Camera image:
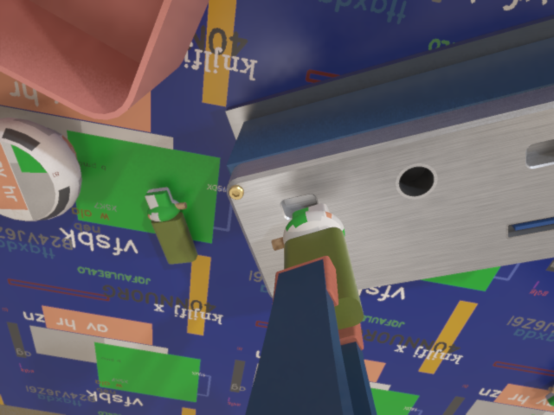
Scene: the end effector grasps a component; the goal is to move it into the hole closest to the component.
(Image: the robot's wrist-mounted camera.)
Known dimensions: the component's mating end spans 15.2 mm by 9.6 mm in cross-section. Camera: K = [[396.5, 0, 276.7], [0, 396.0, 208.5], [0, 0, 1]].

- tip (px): [311, 216]
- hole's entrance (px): [299, 207]
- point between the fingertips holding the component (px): [318, 292]
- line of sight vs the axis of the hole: 32°
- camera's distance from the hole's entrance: 17.8 cm
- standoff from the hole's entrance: 13.5 mm
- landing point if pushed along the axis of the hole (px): [311, 199]
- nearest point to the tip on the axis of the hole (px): [299, 224]
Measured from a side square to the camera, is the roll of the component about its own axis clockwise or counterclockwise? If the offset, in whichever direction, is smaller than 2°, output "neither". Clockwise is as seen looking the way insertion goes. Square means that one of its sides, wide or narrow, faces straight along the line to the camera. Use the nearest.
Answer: counterclockwise
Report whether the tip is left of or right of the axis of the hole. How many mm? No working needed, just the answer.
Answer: right, 5.0 mm
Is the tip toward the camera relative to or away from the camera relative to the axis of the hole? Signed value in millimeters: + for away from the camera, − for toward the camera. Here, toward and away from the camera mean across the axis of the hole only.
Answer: -4.1
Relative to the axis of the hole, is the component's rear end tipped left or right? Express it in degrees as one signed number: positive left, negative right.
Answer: -3
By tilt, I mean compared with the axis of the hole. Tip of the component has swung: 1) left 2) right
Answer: 1
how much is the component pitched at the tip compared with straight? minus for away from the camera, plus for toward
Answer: -3°
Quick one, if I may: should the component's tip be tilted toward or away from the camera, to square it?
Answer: Toward
